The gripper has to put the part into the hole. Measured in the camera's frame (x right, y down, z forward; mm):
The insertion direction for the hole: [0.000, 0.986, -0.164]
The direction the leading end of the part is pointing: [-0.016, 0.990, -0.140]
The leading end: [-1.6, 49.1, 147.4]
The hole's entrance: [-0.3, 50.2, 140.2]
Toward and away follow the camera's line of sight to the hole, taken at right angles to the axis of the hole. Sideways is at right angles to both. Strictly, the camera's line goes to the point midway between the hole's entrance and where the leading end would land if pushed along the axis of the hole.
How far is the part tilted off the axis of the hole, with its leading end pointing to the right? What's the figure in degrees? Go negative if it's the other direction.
-1
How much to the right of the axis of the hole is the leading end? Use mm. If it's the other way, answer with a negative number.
-1
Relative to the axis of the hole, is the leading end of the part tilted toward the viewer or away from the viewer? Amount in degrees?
Away, 1°
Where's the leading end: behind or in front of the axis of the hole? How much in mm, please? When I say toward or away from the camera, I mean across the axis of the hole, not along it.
Behind, 7 mm
